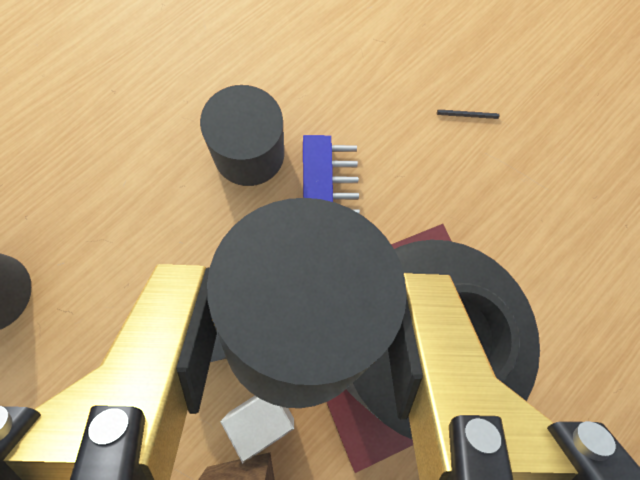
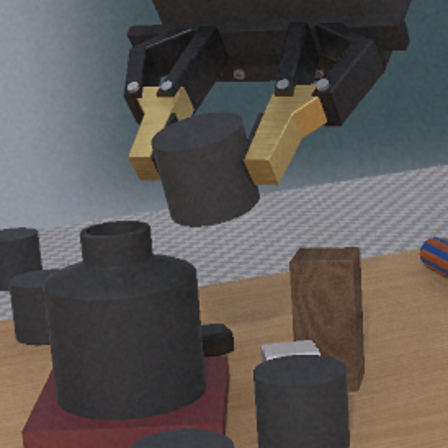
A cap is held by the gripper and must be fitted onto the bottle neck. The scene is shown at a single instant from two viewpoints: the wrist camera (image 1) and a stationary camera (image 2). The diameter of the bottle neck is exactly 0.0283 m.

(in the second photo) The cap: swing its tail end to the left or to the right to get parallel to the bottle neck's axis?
Right

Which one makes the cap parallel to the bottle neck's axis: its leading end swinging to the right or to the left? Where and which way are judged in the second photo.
Left

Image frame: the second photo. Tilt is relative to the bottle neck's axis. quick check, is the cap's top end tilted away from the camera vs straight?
no

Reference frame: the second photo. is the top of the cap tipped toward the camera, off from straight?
yes

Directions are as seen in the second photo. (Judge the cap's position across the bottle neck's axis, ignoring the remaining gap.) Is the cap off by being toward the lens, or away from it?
Toward the lens, 22.1 mm.

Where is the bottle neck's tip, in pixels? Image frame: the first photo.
(468, 336)

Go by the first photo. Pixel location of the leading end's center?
(297, 330)

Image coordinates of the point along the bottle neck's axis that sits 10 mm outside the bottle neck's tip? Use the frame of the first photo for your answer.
(485, 335)

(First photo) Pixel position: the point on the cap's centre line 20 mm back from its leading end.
(304, 301)

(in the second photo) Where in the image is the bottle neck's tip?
(114, 228)

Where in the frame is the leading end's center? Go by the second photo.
(215, 206)

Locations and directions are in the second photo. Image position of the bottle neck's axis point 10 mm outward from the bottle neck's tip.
(112, 203)

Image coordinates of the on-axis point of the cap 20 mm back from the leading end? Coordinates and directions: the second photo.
(203, 157)

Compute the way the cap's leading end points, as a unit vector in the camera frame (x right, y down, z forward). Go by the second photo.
[0.27, 0.85, 0.45]

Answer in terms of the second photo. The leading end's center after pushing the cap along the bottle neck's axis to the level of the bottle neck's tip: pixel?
(216, 231)

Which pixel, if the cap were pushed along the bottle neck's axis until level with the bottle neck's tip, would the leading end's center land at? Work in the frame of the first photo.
(296, 331)

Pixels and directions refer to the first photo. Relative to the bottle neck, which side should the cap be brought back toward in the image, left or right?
Right
